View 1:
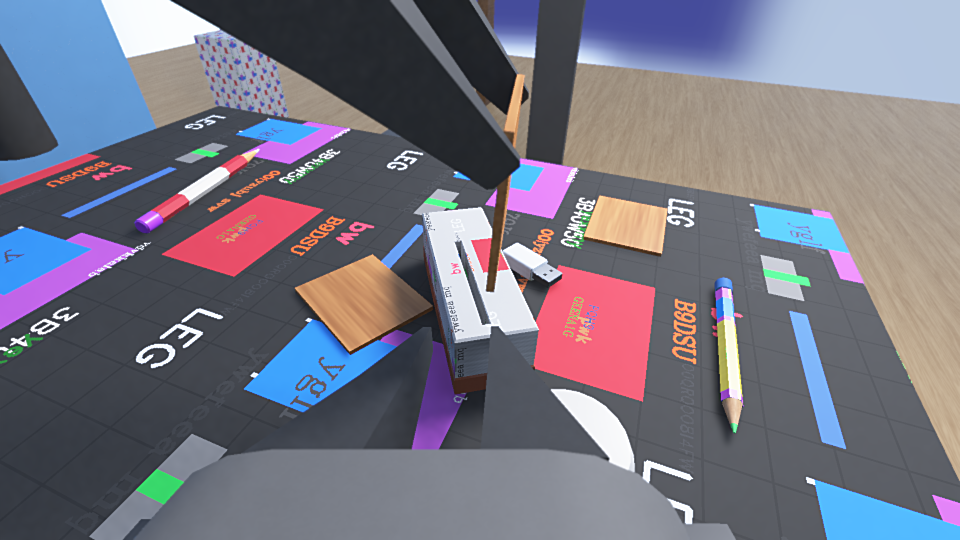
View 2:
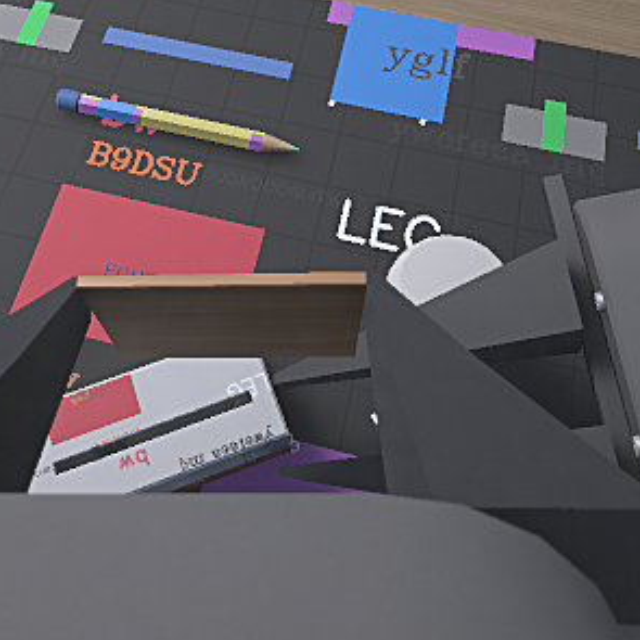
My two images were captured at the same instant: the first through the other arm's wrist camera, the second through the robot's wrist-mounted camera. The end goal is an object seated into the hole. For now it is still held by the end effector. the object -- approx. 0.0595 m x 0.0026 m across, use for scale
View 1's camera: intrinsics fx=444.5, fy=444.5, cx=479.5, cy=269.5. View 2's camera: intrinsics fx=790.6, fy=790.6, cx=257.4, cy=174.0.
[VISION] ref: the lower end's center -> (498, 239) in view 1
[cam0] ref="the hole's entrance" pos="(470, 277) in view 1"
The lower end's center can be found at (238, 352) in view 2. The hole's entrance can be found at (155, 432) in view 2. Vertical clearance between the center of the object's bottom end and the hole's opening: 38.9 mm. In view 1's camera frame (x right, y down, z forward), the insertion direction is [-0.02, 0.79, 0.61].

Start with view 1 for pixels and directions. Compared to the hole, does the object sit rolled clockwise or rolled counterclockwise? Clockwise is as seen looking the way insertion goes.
clockwise

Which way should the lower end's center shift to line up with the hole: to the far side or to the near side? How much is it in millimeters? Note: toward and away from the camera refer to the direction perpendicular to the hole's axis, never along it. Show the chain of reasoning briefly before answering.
View 1: lower end at (498, 239), hole at (470, 277)
View 2: lower end at (238, 352), hole at (155, 432)
Let g be the gap along the axis, d the offset away from view 1's camera, and s the offset to the right in view 1
s ≈ 10.6 mm
In view 1 it looks 13.3 mm out along the axis: 0.78 g + 0.62 d - 0.02 s = 13.3
In view 2 it looks 28.1 mm across the axis (right is positive): -0.81 d + 0.59 s = 28.1
Solving: g = 38.8 mm, d = -27.0 mm
=> 27.0 mm to the far side

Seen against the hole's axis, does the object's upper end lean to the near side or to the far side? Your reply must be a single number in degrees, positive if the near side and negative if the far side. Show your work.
If it were straight, the object would be seen about 56° from end-on
It's seen about 58° from end-on
Its upper end leans 58 - 56 = 2° to the far side, so its lower end points to the near side
=> -2

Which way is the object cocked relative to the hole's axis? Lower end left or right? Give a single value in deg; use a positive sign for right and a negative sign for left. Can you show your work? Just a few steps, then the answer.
Lower end at (498, 239)
30 mm back along its center line: (508, 157)
If it were straight, that would be at (503, 158)
The difference has a component of 5.5 px right
At about 3.24 px/mm, that's 5.5 / 3.24 = 1.7 mm
Its upper end leans asin(1.7 / 30) = 3° that way, so its lower end points left
=> -3
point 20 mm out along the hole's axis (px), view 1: (470, 240)
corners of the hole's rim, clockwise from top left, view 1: (454, 241), (461, 240), (490, 323), (482, 324)
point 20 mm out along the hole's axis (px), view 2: (144, 419)
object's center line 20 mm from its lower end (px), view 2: (231, 326)
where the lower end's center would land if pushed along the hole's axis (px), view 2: (243, 386)
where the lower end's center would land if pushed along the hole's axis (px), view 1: (494, 320)
